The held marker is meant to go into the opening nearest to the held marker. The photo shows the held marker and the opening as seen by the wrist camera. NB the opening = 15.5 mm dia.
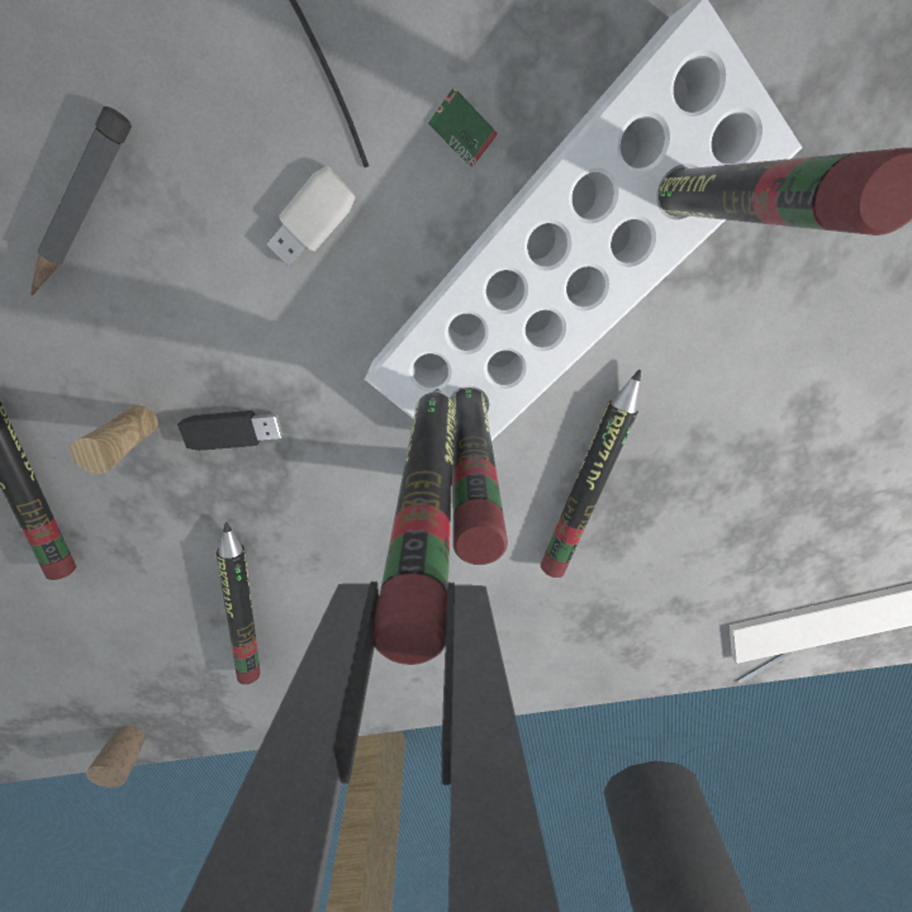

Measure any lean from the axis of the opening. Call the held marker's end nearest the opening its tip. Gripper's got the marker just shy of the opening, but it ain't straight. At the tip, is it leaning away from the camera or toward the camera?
Toward
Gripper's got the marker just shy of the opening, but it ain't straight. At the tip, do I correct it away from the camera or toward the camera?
Away
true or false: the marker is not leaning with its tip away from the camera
true
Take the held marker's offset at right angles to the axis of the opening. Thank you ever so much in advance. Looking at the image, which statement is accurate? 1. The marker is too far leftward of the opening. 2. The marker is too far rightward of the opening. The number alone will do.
2
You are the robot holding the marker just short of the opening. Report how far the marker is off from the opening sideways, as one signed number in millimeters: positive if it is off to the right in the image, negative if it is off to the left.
+3.6 mm
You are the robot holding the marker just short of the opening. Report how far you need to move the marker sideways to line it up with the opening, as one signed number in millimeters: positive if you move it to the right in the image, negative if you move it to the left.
-3.6 mm
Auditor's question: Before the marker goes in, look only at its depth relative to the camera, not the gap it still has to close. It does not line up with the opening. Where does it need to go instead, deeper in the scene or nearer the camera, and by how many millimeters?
Nearer the camera, 4.2 mm
